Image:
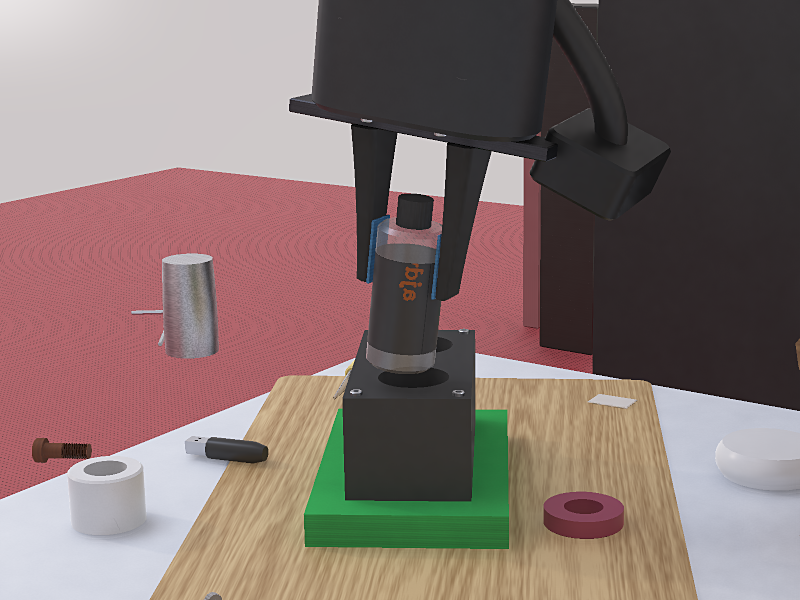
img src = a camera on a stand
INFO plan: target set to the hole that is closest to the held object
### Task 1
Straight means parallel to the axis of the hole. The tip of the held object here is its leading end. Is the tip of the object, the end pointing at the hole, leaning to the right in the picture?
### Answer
No

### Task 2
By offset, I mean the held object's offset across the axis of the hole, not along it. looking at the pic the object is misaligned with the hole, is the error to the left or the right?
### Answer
to the left

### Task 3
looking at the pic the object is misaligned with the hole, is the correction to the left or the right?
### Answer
to the right

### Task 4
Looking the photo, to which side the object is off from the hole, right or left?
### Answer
Left

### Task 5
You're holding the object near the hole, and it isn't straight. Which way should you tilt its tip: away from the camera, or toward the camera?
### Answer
toward

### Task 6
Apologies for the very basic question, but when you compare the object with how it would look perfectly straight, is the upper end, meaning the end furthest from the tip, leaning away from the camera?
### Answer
No

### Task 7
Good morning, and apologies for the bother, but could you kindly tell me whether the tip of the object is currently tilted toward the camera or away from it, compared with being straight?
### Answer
Away

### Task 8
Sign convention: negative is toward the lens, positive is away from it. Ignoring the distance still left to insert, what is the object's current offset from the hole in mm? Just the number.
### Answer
-12

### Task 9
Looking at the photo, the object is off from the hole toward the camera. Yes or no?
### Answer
Yes
